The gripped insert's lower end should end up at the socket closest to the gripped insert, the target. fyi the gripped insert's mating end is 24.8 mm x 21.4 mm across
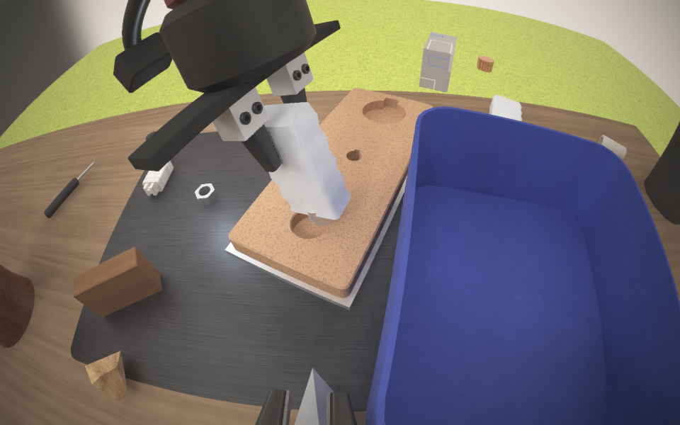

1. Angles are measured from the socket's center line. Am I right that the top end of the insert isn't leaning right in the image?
Yes

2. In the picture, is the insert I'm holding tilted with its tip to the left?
No

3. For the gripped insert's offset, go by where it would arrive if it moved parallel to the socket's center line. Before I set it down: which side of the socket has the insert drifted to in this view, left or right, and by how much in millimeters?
Right, 11.2 millimeters

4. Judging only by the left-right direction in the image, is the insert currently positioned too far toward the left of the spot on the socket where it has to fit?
No

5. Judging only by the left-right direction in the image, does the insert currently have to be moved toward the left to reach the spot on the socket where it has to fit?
Yes

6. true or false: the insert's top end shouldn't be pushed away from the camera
true

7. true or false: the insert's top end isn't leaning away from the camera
false
